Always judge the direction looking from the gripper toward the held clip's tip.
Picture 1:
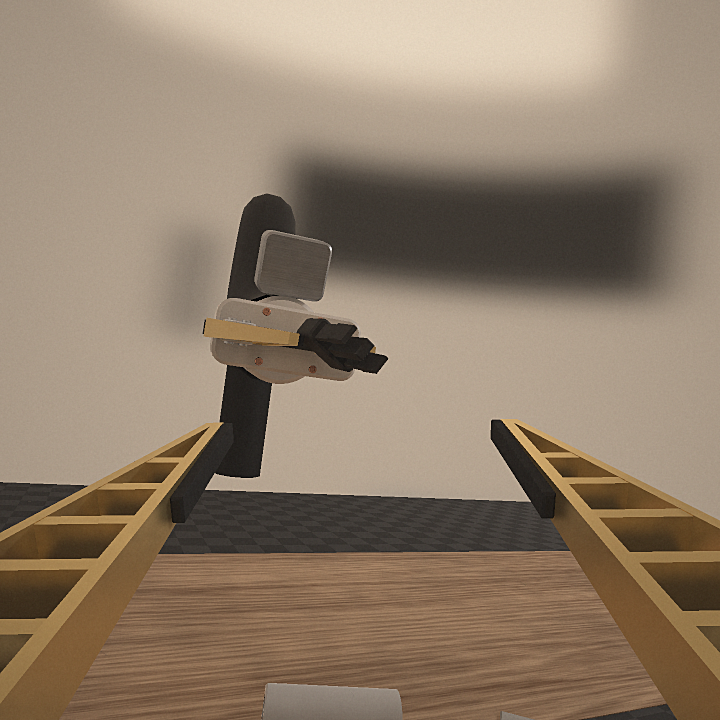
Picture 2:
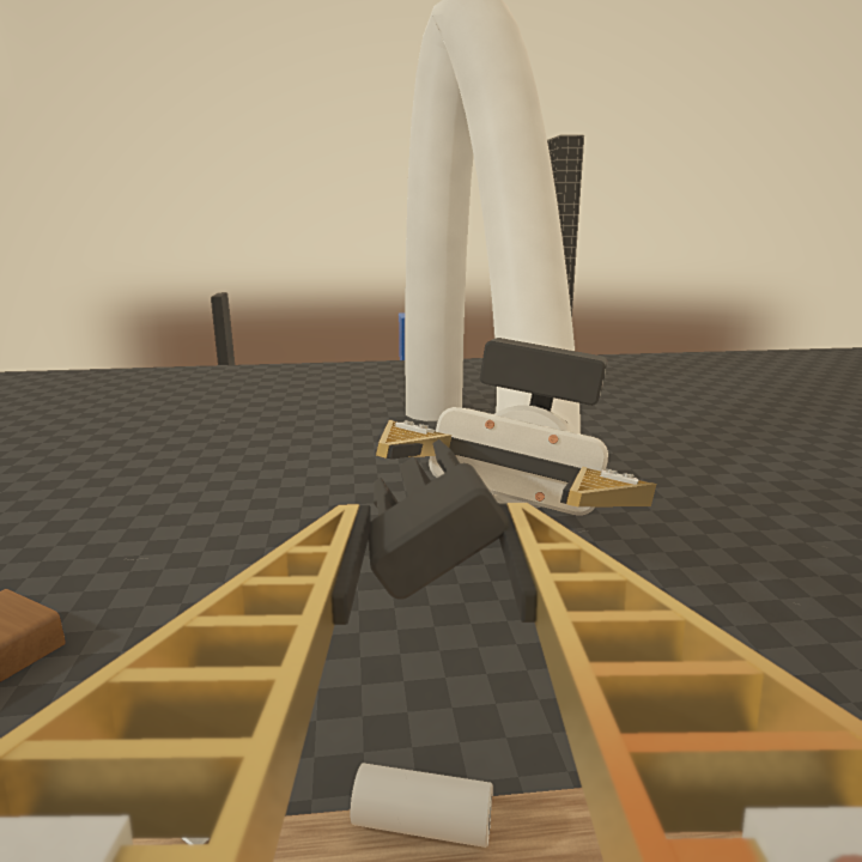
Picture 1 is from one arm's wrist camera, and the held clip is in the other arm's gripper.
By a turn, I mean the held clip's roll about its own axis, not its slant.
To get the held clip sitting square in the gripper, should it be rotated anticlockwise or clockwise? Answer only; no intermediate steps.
Clockwise

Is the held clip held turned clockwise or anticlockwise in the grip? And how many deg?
Anticlockwise, 32°
